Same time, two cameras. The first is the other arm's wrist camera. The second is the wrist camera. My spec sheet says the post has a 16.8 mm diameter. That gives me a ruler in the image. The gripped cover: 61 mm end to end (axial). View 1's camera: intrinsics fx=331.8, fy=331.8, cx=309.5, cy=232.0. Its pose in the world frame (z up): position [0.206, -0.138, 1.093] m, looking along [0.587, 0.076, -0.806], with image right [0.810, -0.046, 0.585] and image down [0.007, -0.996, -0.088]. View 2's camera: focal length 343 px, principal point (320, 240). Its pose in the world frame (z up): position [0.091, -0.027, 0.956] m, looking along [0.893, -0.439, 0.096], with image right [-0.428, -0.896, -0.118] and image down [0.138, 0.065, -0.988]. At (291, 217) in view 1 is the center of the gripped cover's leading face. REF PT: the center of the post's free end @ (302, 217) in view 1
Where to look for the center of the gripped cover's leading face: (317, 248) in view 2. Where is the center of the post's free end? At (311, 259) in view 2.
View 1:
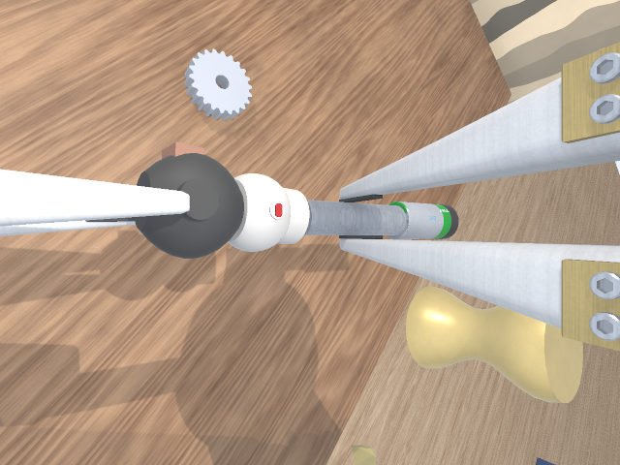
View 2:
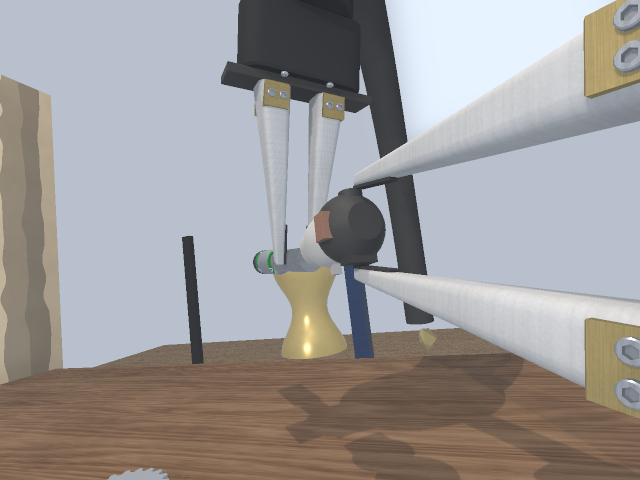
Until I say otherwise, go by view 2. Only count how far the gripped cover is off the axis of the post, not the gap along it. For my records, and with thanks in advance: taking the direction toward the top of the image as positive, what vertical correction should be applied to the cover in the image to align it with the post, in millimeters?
-6 mm

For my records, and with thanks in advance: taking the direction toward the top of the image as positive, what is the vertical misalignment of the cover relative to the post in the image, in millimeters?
+6 mm

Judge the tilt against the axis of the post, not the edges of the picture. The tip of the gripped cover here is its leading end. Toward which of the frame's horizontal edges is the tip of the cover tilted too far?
Toward the bottom edge

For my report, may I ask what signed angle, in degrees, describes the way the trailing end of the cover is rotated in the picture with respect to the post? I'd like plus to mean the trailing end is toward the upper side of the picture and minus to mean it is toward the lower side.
+9°

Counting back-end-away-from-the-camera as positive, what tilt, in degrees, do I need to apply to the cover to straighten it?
2 degrees

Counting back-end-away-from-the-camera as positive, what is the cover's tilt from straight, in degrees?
-2 degrees

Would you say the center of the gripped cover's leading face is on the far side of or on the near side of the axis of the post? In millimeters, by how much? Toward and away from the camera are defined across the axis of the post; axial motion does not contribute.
1 mm to the far side

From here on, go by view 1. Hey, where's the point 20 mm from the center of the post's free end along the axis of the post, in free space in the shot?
(262, 216)

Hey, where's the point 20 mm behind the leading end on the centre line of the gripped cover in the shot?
(252, 212)

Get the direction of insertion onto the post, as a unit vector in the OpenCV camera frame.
[0.84, 0.00, 0.54]

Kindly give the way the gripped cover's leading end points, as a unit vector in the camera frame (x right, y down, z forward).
[0.75, 0.06, 0.66]

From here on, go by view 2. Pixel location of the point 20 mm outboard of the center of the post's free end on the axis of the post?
(325, 258)

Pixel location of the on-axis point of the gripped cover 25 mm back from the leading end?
(334, 238)

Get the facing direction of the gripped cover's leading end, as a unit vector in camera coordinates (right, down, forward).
[-0.38, 0.24, 0.89]

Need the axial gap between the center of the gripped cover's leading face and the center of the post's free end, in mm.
9

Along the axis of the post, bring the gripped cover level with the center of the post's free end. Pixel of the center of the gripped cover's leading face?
(311, 249)

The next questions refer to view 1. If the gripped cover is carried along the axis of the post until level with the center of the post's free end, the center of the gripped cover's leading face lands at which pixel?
(309, 217)
